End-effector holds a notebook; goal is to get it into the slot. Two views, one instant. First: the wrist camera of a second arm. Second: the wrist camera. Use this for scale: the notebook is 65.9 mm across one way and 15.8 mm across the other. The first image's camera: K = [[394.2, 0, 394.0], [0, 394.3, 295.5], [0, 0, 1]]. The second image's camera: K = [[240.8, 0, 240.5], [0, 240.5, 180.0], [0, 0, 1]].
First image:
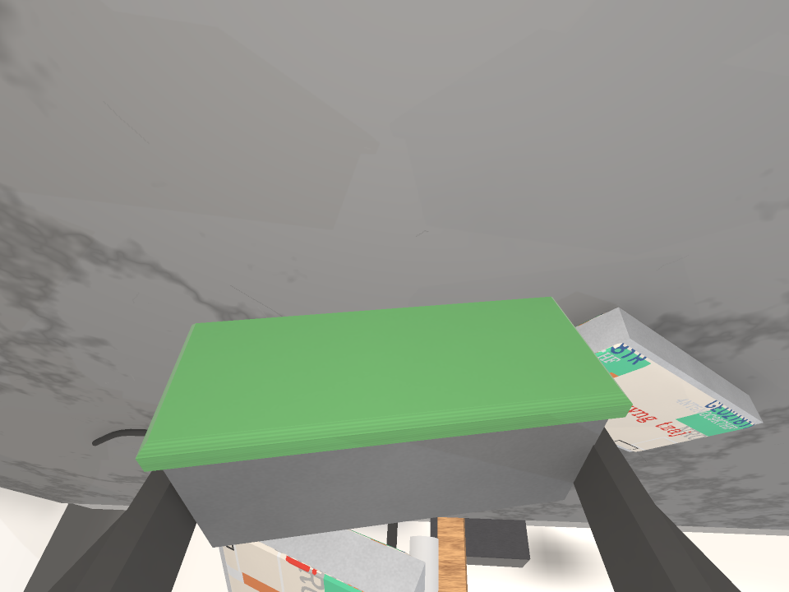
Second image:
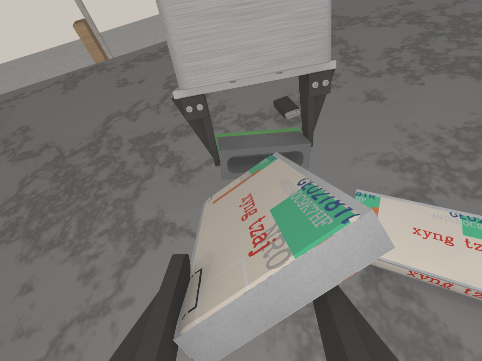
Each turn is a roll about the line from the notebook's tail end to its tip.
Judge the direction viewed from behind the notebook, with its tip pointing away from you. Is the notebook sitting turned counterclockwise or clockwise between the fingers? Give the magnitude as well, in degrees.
33.5° counterclockwise
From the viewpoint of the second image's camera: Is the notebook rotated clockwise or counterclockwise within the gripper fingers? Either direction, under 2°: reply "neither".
counterclockwise
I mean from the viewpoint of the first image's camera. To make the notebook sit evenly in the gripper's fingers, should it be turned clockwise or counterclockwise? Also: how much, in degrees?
33.5° counterclockwise
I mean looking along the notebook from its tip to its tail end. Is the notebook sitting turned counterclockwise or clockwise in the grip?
clockwise
